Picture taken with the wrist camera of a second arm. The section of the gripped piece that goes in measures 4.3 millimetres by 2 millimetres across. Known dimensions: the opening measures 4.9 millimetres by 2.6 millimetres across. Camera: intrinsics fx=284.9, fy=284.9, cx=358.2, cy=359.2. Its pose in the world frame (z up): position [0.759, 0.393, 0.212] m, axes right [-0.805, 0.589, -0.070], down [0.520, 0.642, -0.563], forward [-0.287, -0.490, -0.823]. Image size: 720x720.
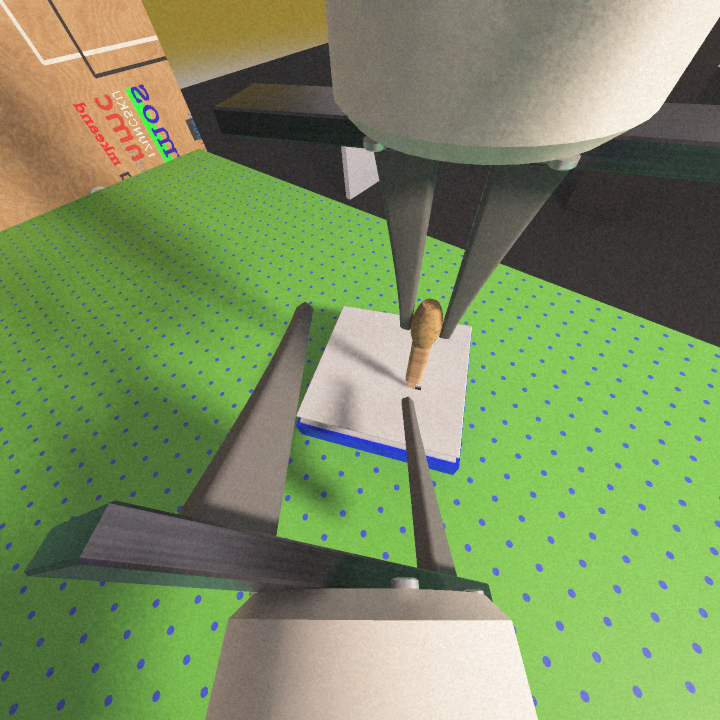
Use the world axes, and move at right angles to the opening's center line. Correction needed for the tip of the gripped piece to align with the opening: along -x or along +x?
-x
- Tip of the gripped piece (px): [411, 386]
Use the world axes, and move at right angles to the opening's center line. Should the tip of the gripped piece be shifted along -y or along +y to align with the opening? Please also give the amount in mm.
1.9 mm +y
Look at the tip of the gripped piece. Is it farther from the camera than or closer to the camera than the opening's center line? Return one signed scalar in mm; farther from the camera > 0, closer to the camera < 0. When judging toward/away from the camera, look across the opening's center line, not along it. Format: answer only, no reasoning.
-1.0
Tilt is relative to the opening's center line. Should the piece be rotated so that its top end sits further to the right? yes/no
no
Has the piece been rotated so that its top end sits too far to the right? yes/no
yes
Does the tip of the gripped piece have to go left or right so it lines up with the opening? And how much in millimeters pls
3.2 mm right
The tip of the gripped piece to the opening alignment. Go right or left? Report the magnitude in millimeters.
3.2 mm right
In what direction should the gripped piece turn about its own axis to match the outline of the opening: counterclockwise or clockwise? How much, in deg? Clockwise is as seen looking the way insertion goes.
Can't tell exactly from this view: somewhere between 24° clockwise and 13° counterclockwise. I'd look again from closer, or from another side.
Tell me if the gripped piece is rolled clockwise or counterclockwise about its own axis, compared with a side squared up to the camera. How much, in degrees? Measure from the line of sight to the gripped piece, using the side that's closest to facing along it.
Can't tell exactly from this view: probably between 29° clockwise and 8° counterclockwise. A closer look or another angle would help.
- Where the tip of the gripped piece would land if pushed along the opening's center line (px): [411, 388]
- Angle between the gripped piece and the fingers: 1°
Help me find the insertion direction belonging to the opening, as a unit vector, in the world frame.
[0.00, 0.00, -1.00]
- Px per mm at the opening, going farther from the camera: 1.4
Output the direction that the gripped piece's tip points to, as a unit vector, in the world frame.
[0.02, -0.02, -1.00]
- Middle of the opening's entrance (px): [416, 387]
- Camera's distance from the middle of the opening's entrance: 17.6 cm
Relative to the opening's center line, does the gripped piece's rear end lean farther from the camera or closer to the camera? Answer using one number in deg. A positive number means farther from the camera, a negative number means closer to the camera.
0
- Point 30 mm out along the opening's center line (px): [422, 359]
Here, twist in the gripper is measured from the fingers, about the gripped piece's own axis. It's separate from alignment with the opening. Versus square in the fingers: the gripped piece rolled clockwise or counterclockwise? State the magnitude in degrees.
Hard to tell from this view: somewhere between 6° clockwise and 31° counterclockwise. I'd look again from closer, or from another side.
